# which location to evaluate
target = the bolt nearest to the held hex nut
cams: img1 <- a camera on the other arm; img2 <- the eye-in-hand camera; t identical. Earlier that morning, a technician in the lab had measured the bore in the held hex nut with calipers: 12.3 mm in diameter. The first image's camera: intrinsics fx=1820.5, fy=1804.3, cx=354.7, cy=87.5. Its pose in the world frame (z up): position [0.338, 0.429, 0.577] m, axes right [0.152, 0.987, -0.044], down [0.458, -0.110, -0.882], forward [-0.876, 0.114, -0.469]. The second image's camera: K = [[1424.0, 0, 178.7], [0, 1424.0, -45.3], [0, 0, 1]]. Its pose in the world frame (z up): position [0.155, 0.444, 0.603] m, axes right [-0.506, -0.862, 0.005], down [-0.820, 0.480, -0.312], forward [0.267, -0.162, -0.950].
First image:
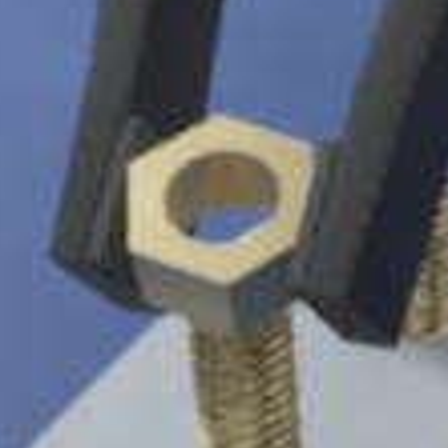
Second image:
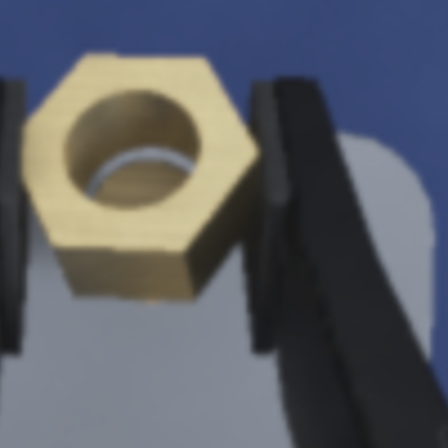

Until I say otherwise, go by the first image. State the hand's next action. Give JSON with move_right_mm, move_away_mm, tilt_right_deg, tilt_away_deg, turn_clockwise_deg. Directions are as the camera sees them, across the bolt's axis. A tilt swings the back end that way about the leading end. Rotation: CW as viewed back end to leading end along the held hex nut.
{"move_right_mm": 0.0, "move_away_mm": 0.1, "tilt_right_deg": 4, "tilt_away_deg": 21, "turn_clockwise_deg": 0}
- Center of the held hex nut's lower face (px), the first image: (233, 252)
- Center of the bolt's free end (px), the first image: (238, 302)
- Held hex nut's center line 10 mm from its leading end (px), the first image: (222, 197)
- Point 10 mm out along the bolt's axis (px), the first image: (231, 225)
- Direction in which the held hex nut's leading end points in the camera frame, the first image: [0.07, 0.64, 0.76]
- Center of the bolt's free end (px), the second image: (147, 216)
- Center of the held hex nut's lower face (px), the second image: (146, 205)
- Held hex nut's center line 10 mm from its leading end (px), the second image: (132, 149)
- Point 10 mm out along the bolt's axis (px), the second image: (146, 200)
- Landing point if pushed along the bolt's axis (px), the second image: (147, 215)
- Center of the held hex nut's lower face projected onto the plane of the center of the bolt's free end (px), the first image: (237, 302)
